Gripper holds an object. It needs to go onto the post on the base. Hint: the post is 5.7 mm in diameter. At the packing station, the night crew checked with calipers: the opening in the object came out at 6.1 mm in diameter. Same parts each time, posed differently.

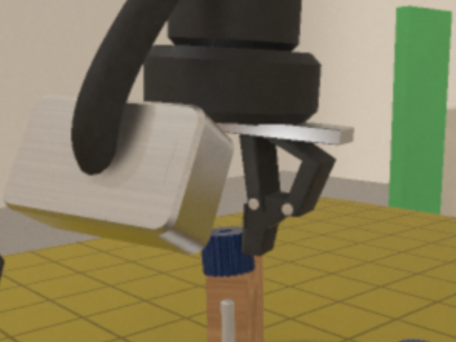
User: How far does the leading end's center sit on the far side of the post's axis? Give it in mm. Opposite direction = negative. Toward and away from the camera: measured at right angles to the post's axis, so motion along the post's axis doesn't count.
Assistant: 3
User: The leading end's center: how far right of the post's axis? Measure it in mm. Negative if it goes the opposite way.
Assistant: 1
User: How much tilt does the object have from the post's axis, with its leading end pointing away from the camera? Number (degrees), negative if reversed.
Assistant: -3

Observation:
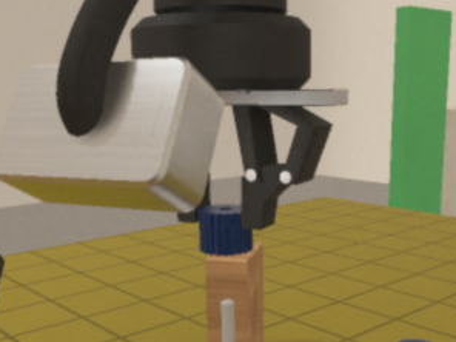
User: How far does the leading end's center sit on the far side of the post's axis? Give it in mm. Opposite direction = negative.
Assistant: 0
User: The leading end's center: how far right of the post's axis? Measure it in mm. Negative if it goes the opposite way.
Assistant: 0
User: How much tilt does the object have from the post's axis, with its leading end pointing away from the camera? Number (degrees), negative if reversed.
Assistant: 0

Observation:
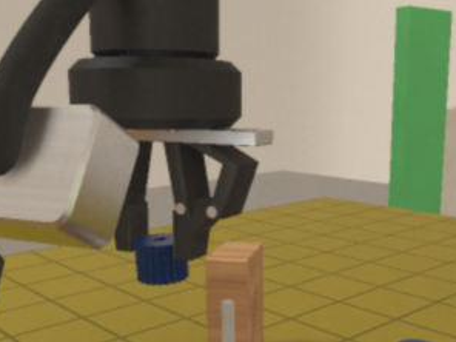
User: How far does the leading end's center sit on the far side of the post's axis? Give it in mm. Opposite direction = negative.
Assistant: 12
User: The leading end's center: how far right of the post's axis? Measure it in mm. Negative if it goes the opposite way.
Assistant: -28
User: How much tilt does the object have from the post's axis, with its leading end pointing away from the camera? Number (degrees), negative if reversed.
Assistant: 2

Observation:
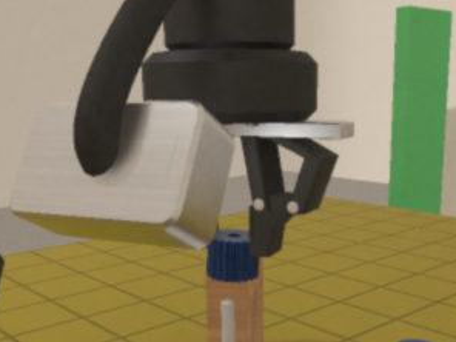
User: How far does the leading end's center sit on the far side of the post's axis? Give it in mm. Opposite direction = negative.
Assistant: 4
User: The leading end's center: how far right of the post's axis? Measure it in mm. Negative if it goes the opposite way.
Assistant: 2
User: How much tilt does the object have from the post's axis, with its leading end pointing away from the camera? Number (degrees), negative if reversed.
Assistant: 2

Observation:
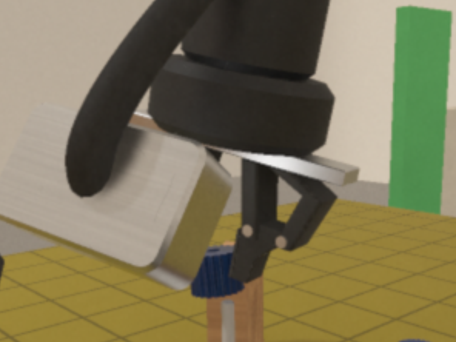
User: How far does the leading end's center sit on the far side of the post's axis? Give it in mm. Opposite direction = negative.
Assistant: -5
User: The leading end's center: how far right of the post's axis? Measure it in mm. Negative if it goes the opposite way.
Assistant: -4
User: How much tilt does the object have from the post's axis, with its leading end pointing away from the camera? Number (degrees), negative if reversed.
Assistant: -3

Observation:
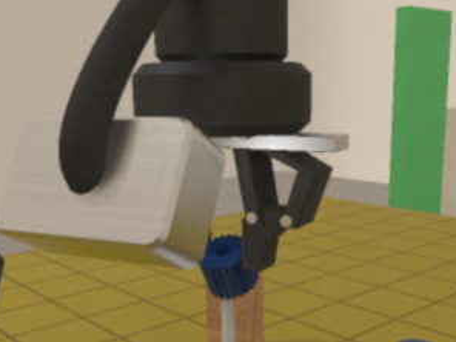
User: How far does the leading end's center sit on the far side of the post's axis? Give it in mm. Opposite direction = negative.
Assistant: 2
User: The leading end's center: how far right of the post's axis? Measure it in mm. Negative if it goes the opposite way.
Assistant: 3
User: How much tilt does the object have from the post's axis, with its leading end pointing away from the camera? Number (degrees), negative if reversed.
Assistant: 26

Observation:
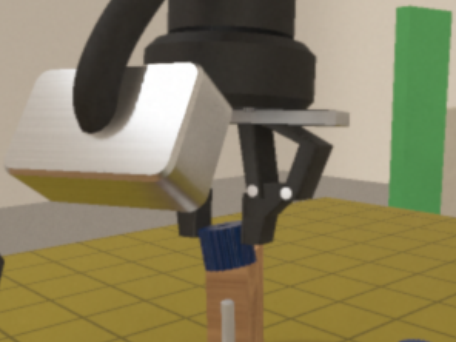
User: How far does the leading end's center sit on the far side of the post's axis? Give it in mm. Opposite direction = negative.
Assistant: 3
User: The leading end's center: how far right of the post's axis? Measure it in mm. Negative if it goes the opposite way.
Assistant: 2
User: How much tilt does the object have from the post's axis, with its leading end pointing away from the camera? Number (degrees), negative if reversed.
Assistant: -5

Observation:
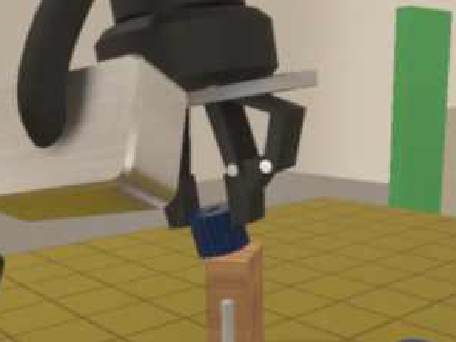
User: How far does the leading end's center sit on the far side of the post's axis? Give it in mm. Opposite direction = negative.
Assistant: -1
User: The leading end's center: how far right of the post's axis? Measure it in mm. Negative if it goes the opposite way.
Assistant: -1
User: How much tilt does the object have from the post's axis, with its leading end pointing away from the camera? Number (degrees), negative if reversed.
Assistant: 2
